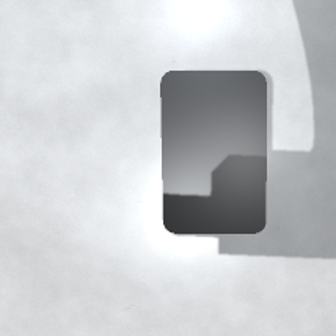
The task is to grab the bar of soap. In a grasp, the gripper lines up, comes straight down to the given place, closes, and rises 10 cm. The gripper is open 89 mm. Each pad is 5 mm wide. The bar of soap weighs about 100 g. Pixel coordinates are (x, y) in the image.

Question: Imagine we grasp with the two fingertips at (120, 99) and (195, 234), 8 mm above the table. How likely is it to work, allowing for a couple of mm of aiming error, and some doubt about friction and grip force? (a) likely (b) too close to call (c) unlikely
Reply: c
